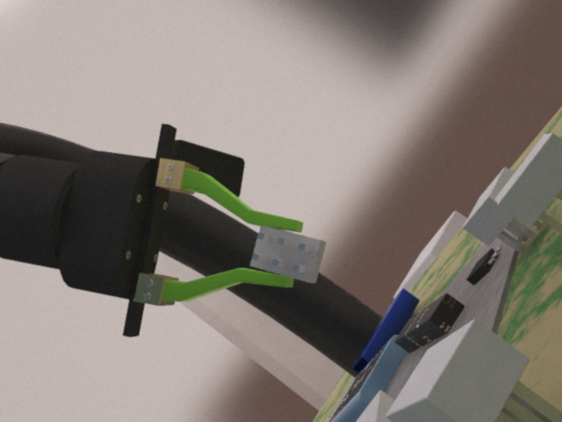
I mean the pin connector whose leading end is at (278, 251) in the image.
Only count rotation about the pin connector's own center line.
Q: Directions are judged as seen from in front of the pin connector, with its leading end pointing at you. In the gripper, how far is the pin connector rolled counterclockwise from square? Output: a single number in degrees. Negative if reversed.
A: -5.3

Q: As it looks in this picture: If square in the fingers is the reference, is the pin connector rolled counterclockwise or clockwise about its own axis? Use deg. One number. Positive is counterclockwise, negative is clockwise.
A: -5.3

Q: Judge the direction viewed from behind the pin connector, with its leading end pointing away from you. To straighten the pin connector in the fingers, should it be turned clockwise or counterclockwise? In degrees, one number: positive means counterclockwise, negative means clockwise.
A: -5.3

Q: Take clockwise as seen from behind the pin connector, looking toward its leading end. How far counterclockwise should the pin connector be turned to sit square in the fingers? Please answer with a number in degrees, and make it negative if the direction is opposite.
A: -5.3
